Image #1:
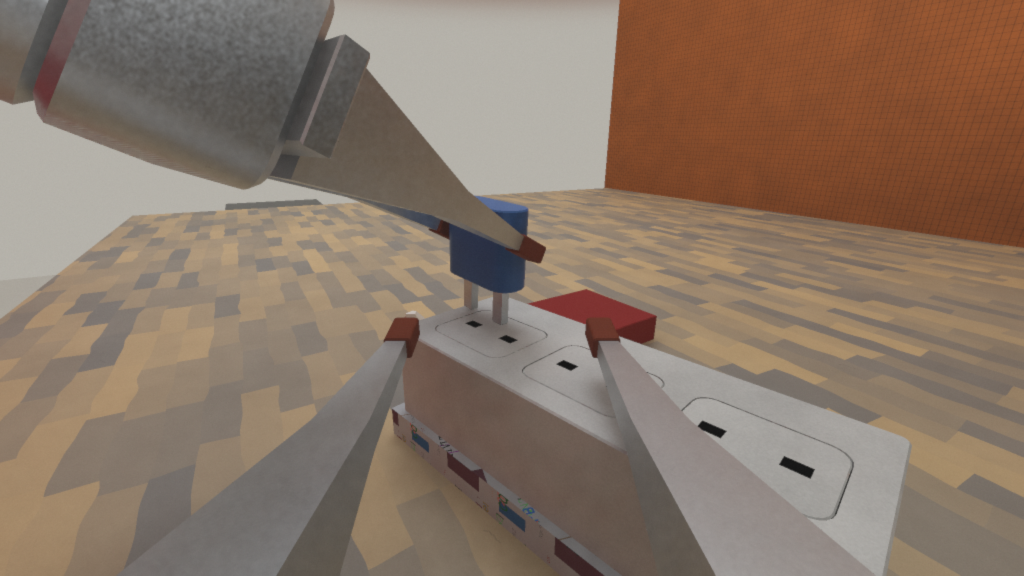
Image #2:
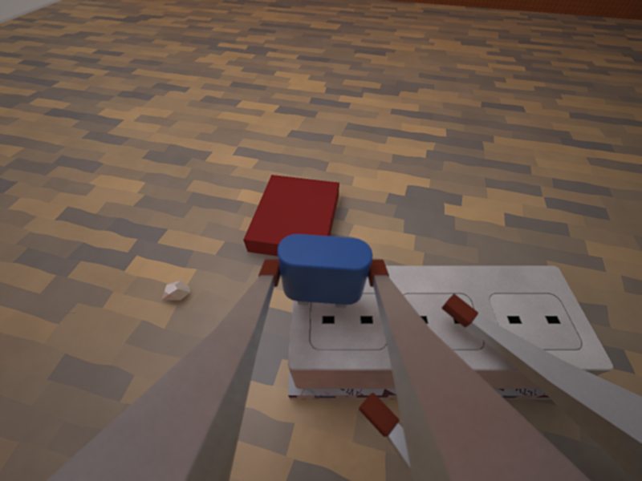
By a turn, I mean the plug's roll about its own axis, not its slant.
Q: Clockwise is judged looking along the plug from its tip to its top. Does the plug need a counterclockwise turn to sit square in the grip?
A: no
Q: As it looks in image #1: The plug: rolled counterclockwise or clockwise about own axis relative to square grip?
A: clockwise
